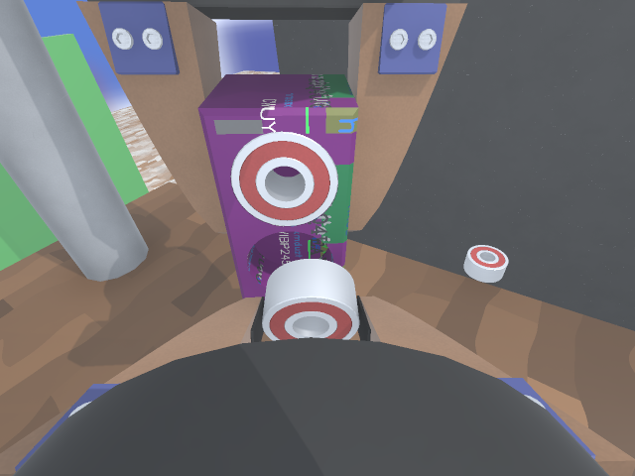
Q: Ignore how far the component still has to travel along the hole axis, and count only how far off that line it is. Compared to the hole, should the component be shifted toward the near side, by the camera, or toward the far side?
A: Toward the near side, 6 mm.
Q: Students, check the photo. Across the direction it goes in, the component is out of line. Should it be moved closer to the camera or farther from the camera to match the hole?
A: Closer
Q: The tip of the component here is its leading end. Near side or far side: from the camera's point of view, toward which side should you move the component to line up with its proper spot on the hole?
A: Near side
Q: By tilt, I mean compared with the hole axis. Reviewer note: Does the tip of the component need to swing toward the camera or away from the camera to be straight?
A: The tip needs to swing 2° away from the camera.
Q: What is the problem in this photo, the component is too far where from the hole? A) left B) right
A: B
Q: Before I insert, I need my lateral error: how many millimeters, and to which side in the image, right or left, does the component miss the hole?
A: 8 mm, right
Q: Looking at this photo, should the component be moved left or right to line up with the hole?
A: It should be moved left.
